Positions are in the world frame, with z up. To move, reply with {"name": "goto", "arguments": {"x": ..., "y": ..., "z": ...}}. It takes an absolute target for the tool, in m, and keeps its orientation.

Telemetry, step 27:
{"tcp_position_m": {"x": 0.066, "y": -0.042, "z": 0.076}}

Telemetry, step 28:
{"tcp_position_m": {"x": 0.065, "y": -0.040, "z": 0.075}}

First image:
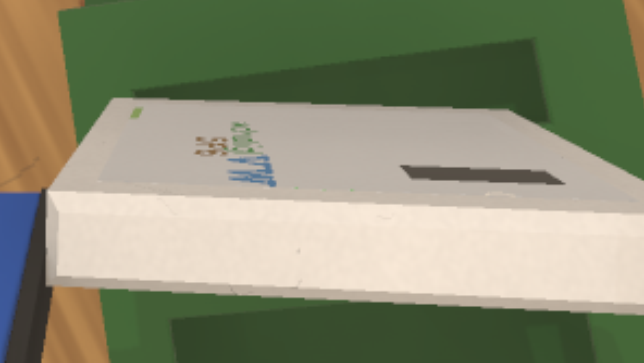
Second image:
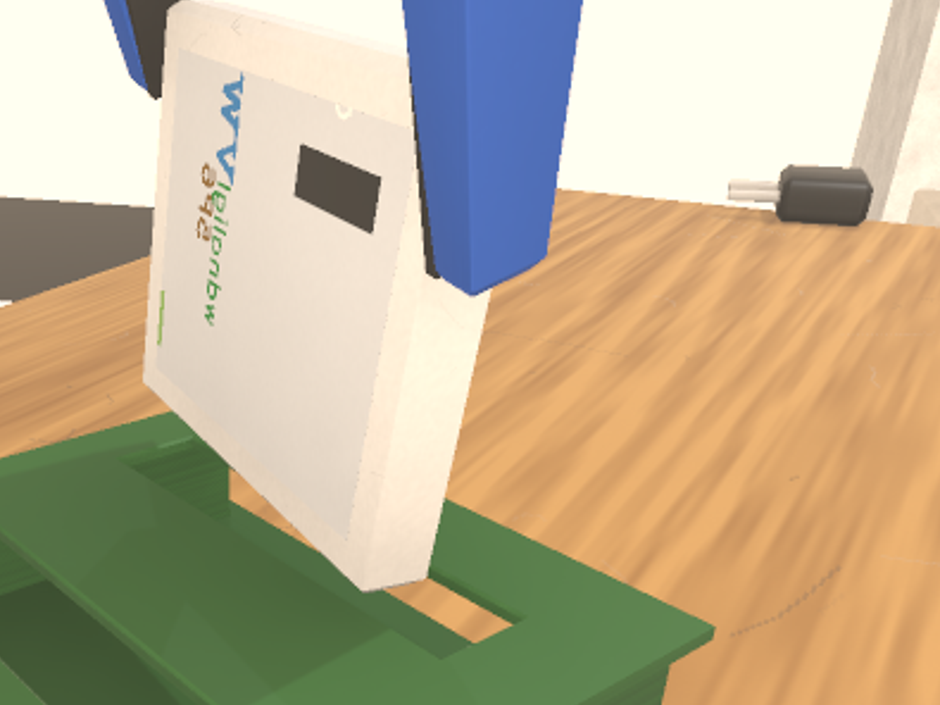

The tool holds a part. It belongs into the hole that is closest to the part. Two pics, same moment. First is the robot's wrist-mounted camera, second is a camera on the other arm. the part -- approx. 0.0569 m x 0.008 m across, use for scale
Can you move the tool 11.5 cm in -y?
{"name": "goto", "arguments": {"x": 0.065, "y": -0.155, "z": 0.075}}
